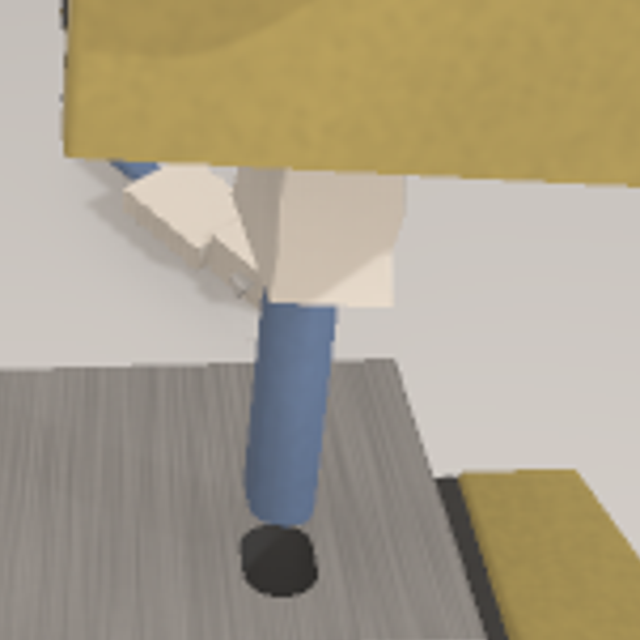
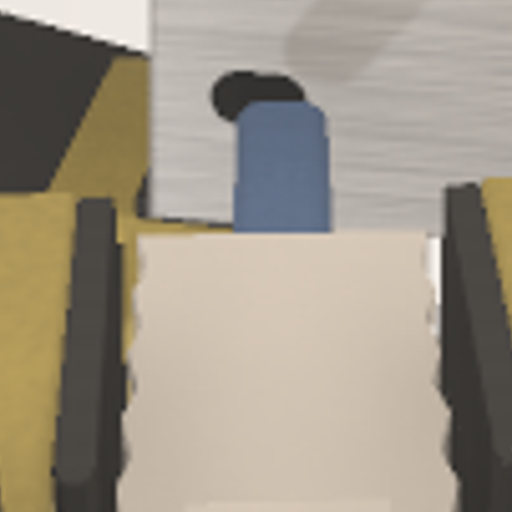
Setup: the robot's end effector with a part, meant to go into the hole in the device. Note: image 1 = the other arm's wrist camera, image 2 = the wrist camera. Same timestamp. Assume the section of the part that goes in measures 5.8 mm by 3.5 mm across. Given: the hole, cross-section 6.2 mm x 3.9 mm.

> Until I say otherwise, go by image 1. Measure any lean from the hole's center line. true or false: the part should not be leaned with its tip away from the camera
false
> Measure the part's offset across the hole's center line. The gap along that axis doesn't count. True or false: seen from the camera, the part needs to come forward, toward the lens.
True
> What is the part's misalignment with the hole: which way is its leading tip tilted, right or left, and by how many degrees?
Left, 4.5 degrees
